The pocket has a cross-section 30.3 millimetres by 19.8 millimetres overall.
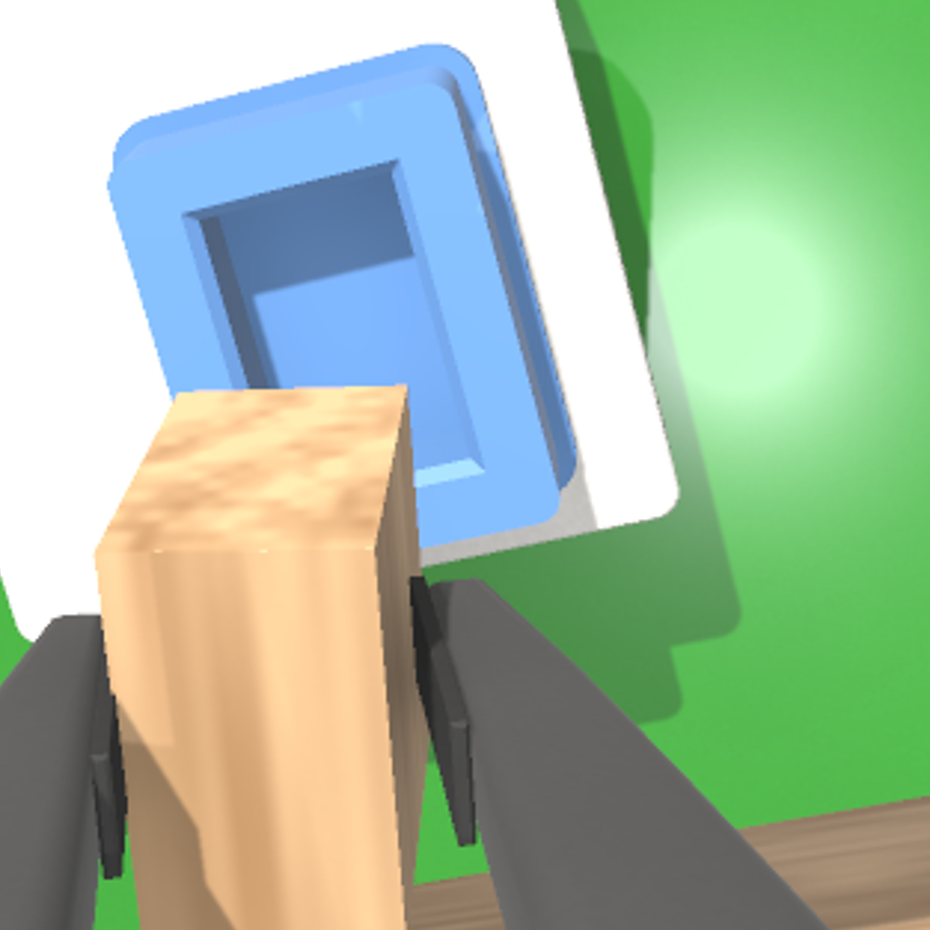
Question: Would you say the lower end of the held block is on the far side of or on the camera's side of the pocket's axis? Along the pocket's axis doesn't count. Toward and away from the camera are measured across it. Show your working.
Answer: Leading end at (307, 556), pocket at (333, 343)
Gap along the axis ≈ 38.4 mm
Pushed straight in, it lands at (350, 397)
Its miss has a component of 46.0 px away from the camera
Scale that way ≈ 9.57 px/mm
Offset = 46.0 / 9.57 = 4.8 mm
Answer: far side
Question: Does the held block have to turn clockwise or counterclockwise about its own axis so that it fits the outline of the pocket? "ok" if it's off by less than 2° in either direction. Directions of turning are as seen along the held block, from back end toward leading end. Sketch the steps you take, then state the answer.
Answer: Across its leading end, its midline runs from (196, 558) to (420, 555)
Matched to the pocket, that would run from (200, 578) to (416, 534)
So it's rolled about 11° clockwise
Answer: counterclockwise
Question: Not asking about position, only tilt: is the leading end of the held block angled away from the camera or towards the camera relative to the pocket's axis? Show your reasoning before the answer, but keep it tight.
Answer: If it were straight, the held block would be seen about 25° from end-on
It's seen about 28° from end-on
Its back end leans 28 - 25 = 3° away from the camera, so its leading end points towards the camera
Answer: towards
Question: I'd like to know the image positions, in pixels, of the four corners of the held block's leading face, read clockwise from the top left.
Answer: (178, 391), (407, 385), (432, 716), (213, 716)
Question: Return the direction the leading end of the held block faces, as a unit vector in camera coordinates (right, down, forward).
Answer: [0.15, -0.26, 0.95]
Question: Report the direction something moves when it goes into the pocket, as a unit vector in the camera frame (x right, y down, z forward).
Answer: [0.14, -0.22, 0.97]
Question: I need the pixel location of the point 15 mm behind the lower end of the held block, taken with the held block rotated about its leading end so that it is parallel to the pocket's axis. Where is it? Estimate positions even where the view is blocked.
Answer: (283, 644)
